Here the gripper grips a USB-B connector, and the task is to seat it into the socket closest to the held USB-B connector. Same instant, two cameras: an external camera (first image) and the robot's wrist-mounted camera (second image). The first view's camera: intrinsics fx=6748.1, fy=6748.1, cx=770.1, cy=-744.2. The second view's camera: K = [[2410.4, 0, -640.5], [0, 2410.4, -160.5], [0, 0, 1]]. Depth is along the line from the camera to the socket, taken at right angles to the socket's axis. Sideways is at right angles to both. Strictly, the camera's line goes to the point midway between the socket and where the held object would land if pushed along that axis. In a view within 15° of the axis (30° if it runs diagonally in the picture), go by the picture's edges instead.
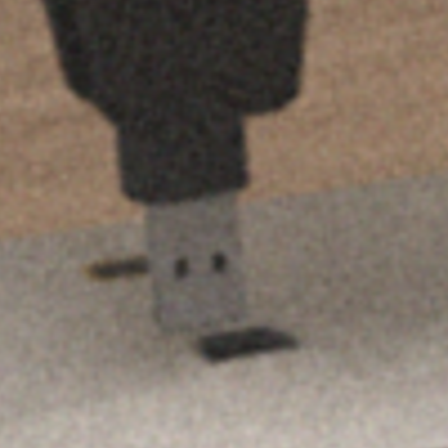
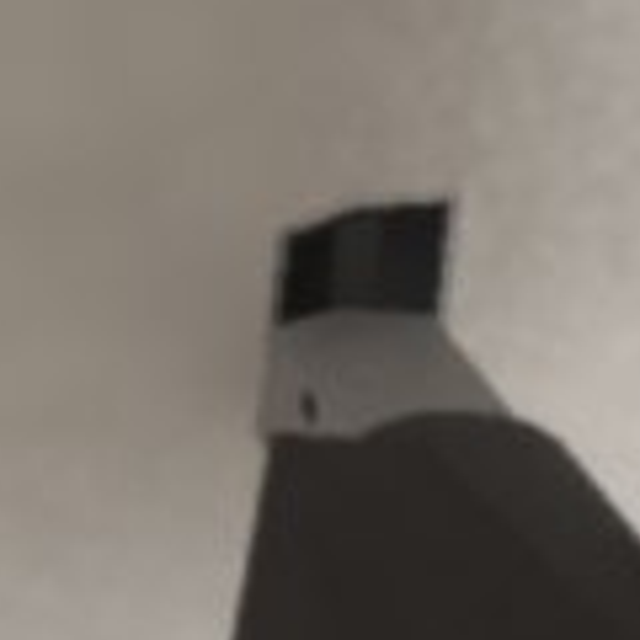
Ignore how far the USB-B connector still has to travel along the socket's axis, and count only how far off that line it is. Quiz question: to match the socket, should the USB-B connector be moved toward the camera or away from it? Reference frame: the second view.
Toward it
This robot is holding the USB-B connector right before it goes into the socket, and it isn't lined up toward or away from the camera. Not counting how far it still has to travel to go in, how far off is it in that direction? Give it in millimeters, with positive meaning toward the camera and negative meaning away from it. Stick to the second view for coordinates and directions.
-1.4 mm
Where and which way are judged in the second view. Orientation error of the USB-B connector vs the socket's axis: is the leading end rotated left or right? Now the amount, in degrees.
right, 5.2°
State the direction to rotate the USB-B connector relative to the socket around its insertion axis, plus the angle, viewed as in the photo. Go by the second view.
counterclockwise, 5.2°
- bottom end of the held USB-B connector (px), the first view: (198, 320)
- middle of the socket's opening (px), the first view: (244, 342)
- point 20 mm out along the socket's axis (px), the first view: (232, 132)
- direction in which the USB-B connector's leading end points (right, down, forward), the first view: [0.09, 0.99, 0.05]
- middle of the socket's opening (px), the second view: (361, 287)
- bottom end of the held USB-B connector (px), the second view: (338, 383)
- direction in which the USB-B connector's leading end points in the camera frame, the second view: [0.03, -0.29, 0.96]
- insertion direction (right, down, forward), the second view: [-0.09, -0.28, 0.95]
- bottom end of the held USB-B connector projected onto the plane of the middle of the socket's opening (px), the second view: (317, 360)
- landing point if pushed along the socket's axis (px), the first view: (199, 343)
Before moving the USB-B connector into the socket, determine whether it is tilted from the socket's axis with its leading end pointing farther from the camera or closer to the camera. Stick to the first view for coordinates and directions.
closer
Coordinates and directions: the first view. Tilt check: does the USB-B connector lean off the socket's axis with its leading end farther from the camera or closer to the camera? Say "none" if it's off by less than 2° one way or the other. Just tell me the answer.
closer
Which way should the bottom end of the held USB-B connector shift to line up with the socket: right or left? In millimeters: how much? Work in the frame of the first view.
right, 4.1 mm
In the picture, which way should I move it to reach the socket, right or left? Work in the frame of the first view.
right
